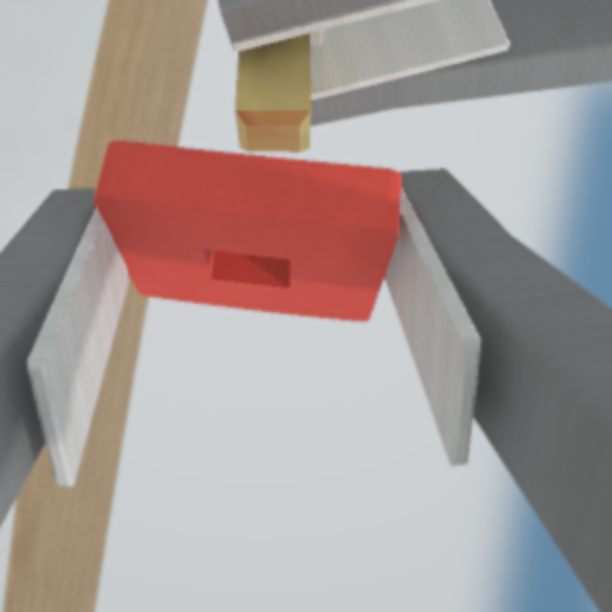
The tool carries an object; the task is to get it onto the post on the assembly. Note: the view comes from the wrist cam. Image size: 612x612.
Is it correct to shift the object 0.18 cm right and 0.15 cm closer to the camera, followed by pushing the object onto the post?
No. Swing the object's tail end 6 deg right, pivoting on its leading end. Then make that move, and guide it straight on.
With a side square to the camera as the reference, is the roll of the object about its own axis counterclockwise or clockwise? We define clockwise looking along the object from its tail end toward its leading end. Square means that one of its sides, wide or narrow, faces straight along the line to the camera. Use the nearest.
counterclockwise
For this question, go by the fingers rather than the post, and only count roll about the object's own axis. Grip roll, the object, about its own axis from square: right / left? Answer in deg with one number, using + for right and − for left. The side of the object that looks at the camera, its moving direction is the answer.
0
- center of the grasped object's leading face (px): (256, 216)
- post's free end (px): (273, 139)
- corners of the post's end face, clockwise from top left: (245, 125), (300, 125), (300, 152), (248, 152)
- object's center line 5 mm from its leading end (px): (250, 253)
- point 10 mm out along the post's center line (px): (271, 209)
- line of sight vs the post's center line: 60 deg
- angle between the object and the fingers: 43 deg
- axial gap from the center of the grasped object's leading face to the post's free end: 1.04 cm
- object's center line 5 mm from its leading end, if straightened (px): (254, 253)
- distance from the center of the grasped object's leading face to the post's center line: 0.24 cm
